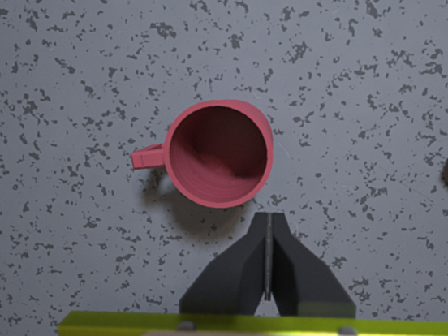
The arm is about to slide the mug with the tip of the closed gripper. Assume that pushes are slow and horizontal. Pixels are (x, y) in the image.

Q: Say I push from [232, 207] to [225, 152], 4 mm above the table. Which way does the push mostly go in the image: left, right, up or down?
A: up

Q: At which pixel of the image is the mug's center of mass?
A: [219, 146]

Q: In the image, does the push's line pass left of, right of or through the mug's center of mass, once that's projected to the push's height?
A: Through it

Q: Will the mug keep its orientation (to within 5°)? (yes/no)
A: yes
